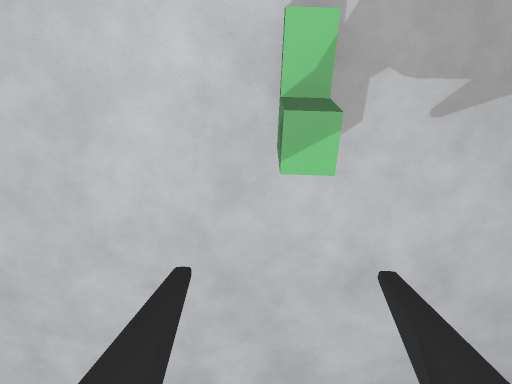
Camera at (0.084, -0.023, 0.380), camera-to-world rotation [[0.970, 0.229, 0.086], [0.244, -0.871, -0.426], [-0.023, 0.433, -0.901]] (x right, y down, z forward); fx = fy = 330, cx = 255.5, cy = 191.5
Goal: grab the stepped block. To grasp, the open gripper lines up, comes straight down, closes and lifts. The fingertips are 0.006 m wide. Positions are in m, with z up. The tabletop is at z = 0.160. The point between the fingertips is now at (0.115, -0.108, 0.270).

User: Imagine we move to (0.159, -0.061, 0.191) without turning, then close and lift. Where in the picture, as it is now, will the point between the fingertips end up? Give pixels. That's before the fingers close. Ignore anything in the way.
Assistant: (371, 138)

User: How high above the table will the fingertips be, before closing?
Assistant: 0.031 m

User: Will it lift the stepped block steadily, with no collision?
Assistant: No
